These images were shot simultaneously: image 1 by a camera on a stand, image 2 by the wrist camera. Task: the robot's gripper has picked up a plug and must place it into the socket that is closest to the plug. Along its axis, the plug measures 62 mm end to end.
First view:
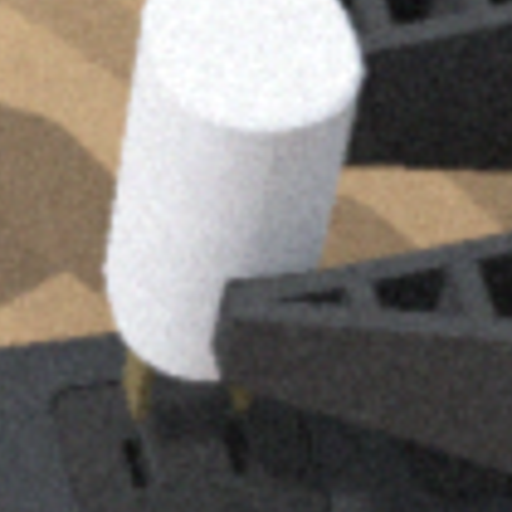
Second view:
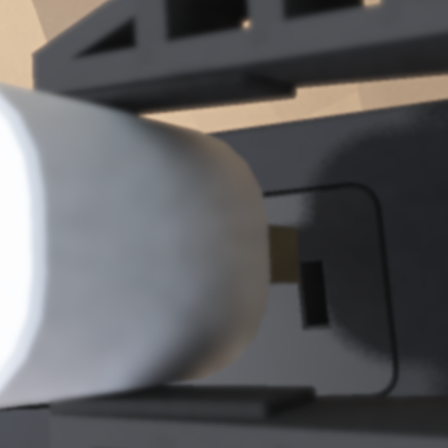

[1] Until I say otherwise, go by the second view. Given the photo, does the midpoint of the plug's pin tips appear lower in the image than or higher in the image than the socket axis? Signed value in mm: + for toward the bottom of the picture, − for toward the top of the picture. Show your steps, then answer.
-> Tip at (240, 257), socket at (262, 297)
Gap along the axis ≈ 5.3 mm
Pushed straight in, it lands at (258, 256)
Its miss has a component of 40.8 px toward the top of the picture
Scale that way ≈ 8.47 px/mm
Offset = 40.8 / 8.47 = 4.8 mm
Final answer: -4.8
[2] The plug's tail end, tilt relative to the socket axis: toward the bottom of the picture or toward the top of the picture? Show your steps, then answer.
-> Tip at (240, 257)
30 mm back along its center line: (117, 251)
If it were straight, that would be at (118, 266)
The difference has a component of 15.0 px toward the top of the picture
At about 10.46 px/mm, that's 15.0 / 10.46 = 1.4 mm
Its tail end leans asin(1.4 / 30) = 3° that way, so its tip points toward the bottom of the picture
Final answer: up
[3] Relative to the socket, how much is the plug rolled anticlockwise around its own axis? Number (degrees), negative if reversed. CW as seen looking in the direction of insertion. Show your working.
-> Across its tip, its midline runs from (239, 230) to (241, 285)
Matched to the socket, that would run from (238, 230) to (243, 285)
So it's rolled about 2° clockwise
Final answer: -2
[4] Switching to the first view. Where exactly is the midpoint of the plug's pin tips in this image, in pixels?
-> (184, 397)
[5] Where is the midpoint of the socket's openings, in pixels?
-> (189, 454)
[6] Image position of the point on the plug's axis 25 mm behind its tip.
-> (210, 264)
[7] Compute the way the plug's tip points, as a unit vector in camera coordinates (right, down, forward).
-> [0.01, 0.66, 0.76]
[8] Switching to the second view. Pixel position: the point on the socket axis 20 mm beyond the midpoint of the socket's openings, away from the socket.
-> (191, 307)
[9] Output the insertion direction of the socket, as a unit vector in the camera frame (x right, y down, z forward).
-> [0.52, 0.04, 0.85]
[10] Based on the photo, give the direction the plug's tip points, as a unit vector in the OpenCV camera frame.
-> [0.52, 0.09, 0.85]
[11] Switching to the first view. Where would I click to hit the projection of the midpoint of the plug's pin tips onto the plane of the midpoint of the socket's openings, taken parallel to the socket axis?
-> (179, 422)
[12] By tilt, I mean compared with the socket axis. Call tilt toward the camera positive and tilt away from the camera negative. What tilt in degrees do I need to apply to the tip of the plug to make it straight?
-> -3°
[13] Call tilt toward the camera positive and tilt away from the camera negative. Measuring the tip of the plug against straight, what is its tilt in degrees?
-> +3°
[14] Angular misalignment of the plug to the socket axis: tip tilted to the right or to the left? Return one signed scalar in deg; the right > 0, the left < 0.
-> 1
